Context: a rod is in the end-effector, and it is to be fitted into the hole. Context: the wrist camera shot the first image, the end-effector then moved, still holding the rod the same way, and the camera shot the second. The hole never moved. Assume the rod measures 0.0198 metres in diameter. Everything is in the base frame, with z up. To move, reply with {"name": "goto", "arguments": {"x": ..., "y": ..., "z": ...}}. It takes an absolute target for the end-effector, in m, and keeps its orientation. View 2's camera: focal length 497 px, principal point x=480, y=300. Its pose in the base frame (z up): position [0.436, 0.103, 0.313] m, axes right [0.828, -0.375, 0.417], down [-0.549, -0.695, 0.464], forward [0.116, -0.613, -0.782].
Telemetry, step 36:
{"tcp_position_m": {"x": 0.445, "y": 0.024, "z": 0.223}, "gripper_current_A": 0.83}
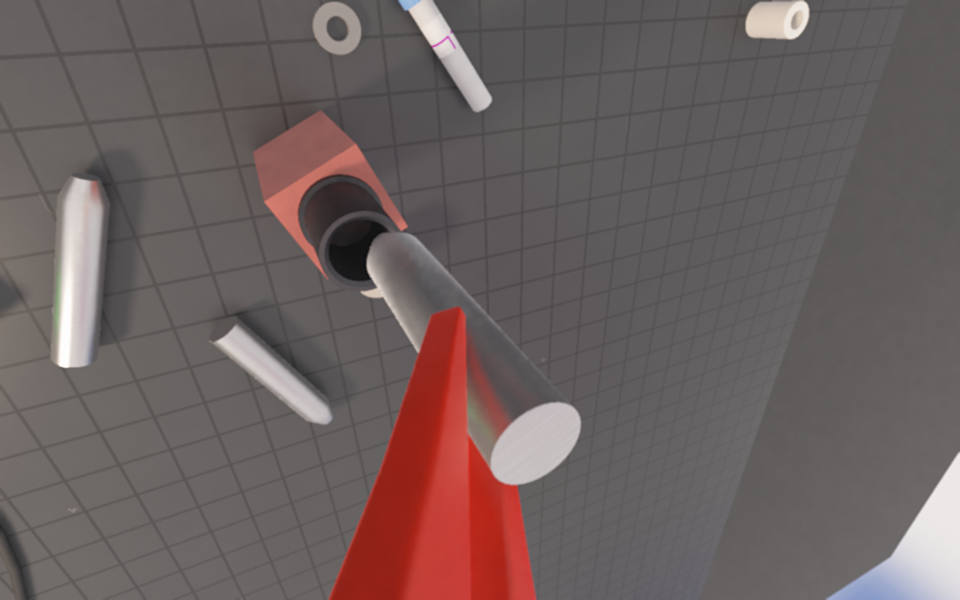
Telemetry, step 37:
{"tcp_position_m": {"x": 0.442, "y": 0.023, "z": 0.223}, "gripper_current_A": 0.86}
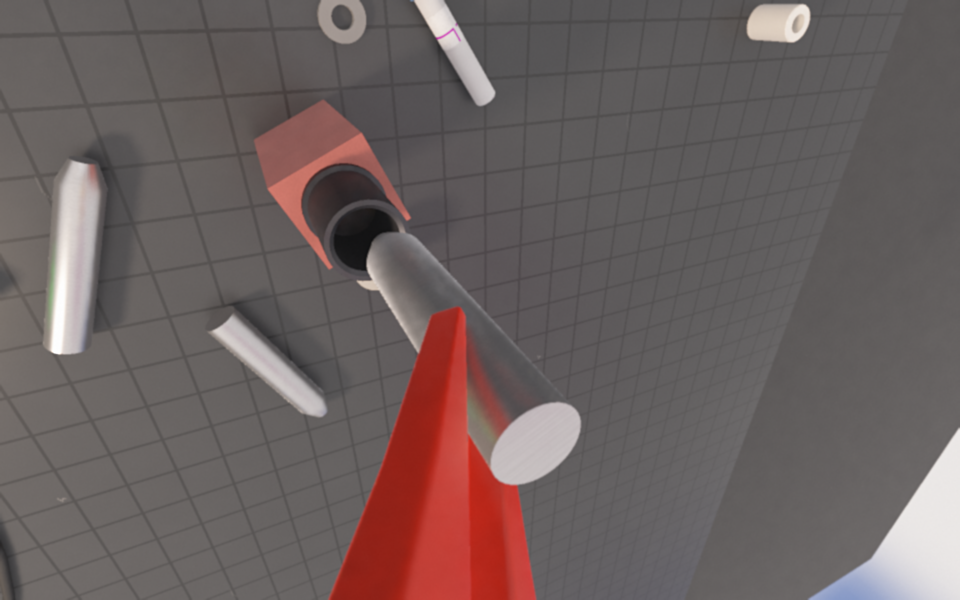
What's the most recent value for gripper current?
0.86 A

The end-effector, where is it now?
{"x": 0.442, "y": 0.023, "z": 0.223}
